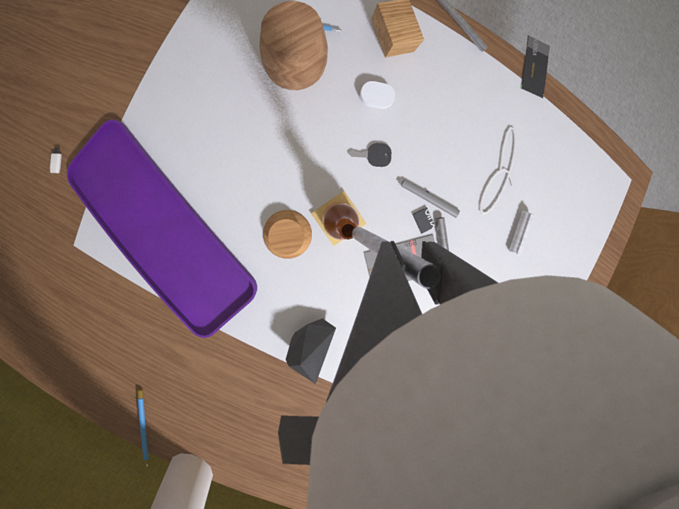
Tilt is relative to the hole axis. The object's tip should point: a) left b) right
b

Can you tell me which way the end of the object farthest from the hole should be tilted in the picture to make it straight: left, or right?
Left

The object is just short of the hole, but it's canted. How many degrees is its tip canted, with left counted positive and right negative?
+5°

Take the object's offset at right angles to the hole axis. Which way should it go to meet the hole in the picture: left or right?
Left

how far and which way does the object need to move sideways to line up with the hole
6 mm left
